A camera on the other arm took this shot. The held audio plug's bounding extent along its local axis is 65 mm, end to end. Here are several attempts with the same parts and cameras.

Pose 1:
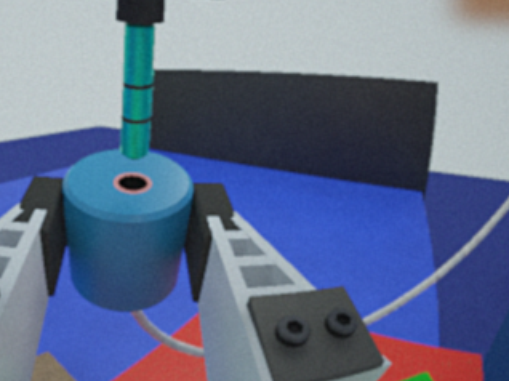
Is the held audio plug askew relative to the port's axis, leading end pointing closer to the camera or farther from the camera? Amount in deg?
0°

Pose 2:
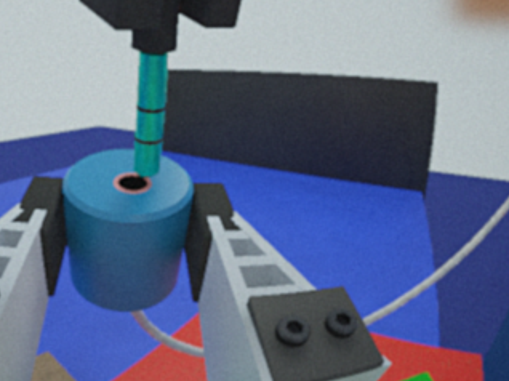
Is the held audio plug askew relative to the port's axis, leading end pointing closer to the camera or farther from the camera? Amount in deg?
1° closer

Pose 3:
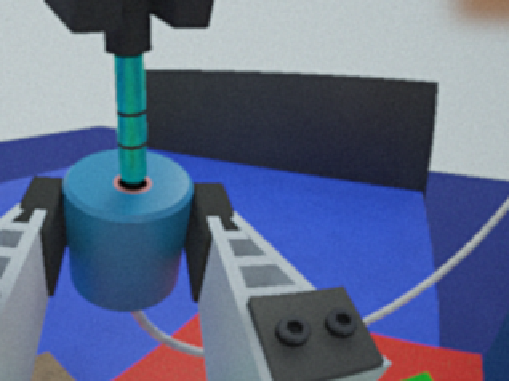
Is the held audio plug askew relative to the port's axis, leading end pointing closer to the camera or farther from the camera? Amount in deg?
0°

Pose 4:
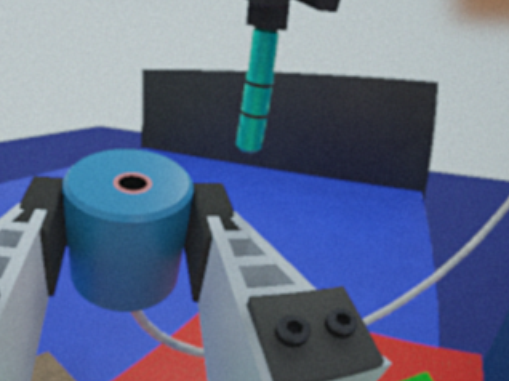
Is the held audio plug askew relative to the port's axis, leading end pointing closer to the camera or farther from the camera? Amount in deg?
2° closer

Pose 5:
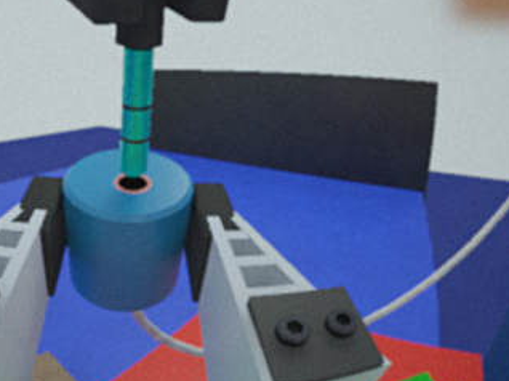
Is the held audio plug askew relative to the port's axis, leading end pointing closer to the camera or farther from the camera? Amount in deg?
0°

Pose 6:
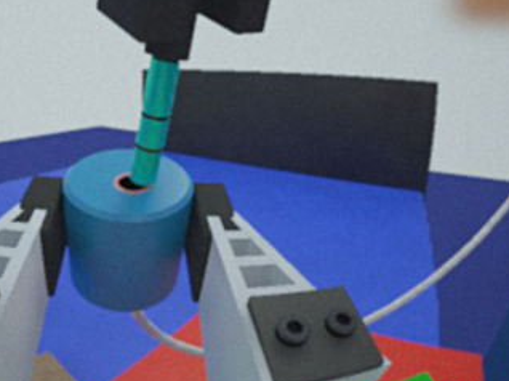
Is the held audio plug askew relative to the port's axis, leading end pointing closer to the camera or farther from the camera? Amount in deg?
4° closer

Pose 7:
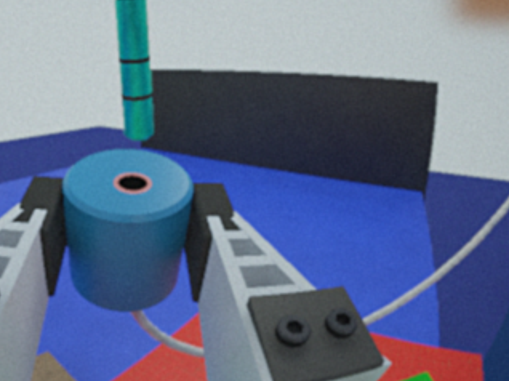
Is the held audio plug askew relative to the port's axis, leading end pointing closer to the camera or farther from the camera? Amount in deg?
2° closer

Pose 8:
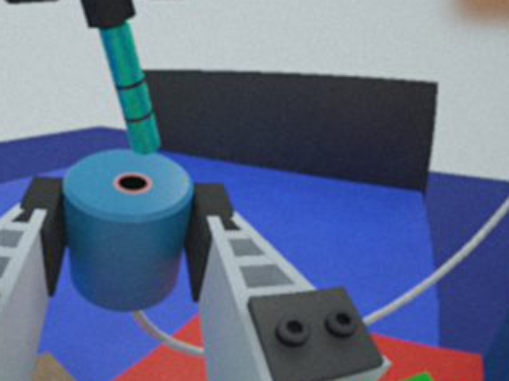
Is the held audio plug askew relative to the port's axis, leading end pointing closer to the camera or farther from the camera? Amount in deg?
6° farther
